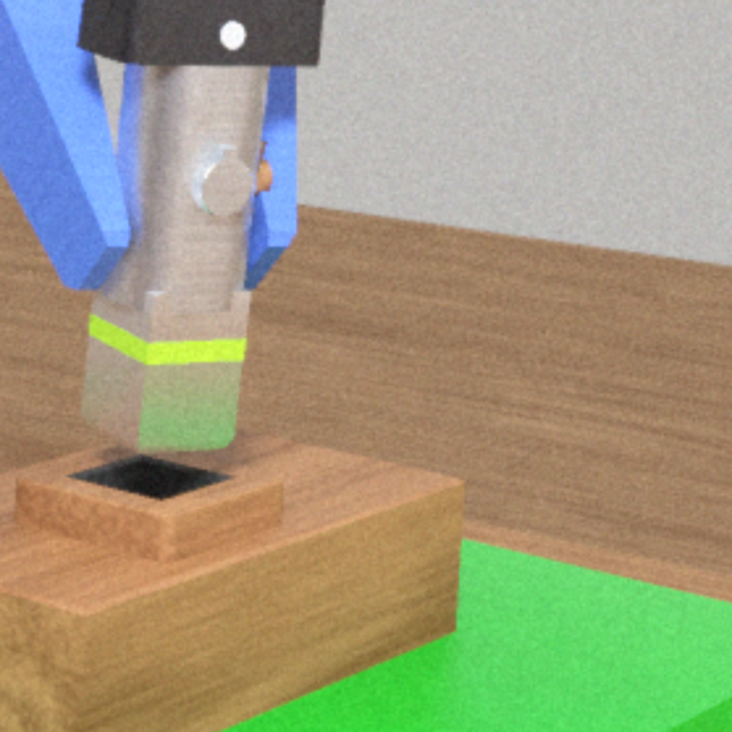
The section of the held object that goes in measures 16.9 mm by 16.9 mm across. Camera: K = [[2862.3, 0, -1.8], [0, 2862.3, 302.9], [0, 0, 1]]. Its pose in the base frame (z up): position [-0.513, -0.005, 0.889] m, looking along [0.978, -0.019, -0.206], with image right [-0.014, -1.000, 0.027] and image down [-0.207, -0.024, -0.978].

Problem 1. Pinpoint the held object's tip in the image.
[155, 436]
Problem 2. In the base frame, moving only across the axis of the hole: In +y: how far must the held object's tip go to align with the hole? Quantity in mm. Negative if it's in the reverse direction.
+0.4
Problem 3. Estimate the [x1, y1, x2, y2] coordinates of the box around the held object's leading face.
[87, 419, 223, 454]
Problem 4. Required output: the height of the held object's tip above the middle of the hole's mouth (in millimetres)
6.8
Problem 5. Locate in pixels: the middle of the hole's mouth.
[150, 476]
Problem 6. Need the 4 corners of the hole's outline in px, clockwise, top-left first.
[70, 476], [140, 455], [230, 477], [161, 498]
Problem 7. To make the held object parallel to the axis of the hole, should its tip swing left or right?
Right
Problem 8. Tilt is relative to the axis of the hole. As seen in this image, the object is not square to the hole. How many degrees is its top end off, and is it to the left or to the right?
4 degrees, to the right
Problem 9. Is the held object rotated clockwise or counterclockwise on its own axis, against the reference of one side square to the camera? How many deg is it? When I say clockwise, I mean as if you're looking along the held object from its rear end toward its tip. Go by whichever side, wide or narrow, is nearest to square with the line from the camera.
33° counterclockwise
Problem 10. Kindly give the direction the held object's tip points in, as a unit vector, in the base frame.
[0.03, 0.07, -1.00]
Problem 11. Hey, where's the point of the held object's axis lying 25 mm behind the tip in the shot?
[173, 276]
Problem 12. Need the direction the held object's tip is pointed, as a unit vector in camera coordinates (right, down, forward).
[-0.09, 0.97, 0.24]
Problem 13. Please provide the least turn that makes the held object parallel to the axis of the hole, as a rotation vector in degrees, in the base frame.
[-4, 2, 0]
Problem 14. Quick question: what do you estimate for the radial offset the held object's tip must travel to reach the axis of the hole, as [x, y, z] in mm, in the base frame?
[1.7, 0.4, 0.0]
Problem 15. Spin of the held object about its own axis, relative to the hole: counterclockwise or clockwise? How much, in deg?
21° clockwise
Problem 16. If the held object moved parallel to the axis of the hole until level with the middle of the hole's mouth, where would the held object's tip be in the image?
[153, 479]
